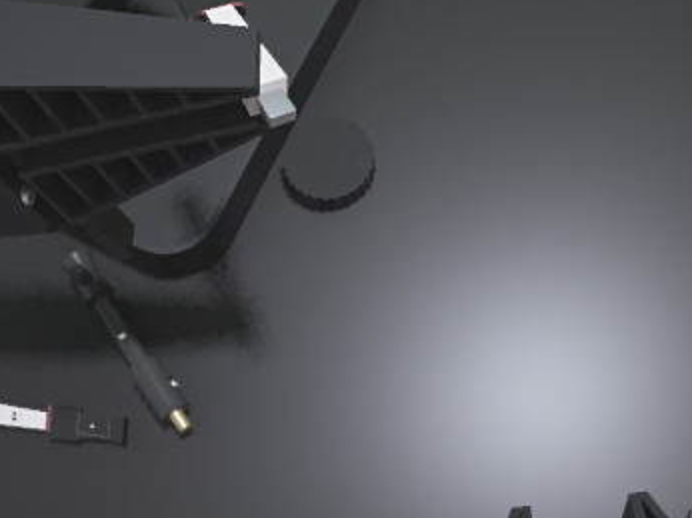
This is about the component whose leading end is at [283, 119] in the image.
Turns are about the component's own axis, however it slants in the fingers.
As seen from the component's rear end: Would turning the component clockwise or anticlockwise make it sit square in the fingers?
clockwise
